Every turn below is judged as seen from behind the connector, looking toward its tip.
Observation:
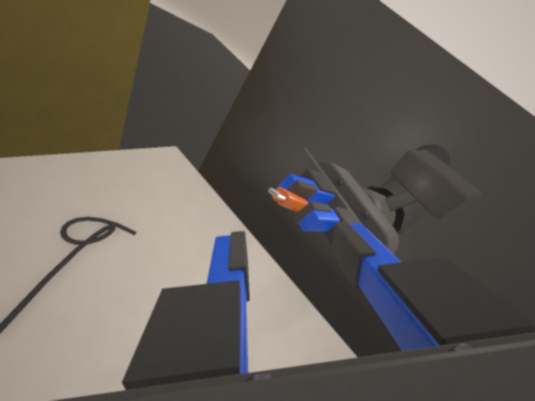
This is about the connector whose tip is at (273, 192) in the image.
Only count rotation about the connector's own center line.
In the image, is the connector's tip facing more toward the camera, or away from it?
Toward
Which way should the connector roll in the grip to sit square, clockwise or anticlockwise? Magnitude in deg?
Anticlockwise, 19°
